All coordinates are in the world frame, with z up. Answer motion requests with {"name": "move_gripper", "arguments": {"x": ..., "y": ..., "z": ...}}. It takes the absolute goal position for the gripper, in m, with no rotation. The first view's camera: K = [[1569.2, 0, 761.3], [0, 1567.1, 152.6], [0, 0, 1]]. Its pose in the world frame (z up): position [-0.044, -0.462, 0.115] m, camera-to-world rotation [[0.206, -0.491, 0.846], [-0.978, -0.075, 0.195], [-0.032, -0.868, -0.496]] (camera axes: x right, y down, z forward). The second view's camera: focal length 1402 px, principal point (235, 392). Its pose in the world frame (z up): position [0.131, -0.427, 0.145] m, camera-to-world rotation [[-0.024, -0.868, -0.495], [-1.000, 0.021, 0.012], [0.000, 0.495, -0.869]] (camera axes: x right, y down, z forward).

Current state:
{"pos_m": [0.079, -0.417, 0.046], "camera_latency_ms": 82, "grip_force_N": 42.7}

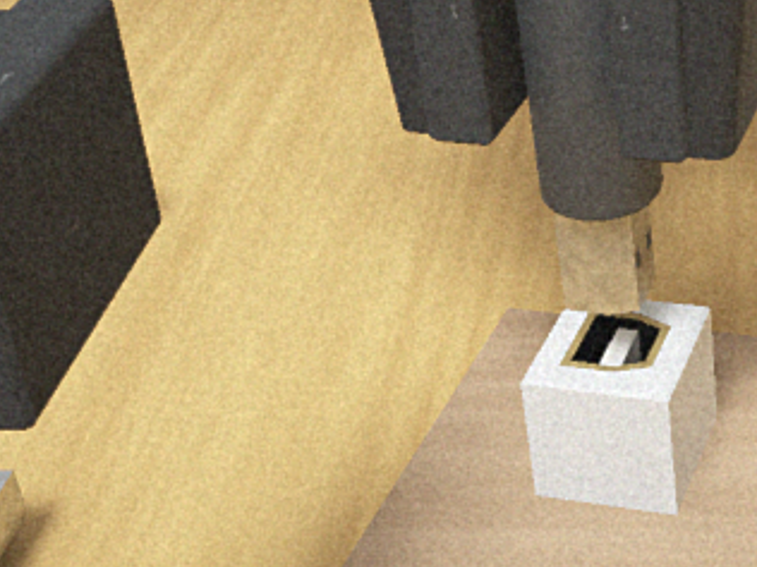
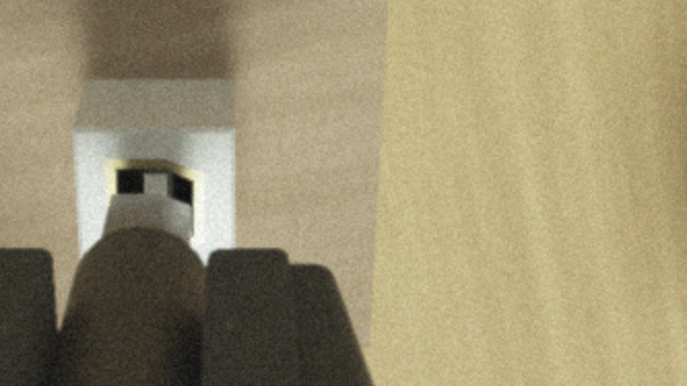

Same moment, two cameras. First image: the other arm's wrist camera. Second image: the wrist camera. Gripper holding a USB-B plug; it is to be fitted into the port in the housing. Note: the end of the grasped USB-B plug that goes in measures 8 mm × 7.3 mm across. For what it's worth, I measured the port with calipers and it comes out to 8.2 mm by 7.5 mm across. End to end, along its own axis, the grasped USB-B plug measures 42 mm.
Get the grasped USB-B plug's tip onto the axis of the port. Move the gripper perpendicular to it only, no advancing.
{"name": "move_gripper", "arguments": {"x": 0.079, "y": -0.417, "z": 0.046}}
